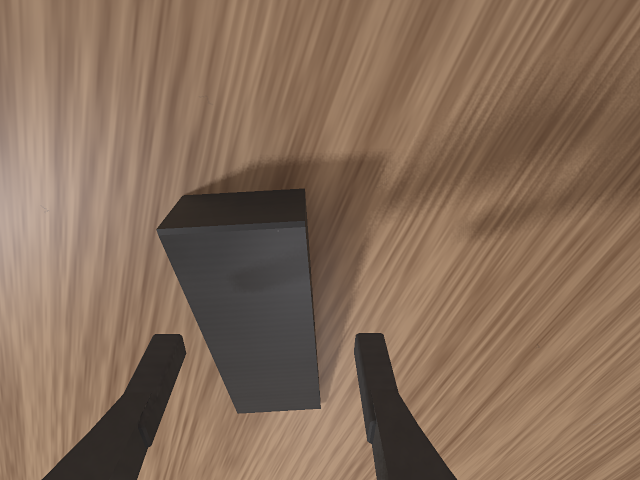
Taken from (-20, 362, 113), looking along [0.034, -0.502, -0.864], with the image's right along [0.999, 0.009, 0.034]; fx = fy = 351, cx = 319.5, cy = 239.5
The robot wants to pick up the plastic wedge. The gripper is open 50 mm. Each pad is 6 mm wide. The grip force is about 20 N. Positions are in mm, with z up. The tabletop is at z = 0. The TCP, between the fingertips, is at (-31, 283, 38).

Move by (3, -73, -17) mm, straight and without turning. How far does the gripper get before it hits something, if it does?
All the way
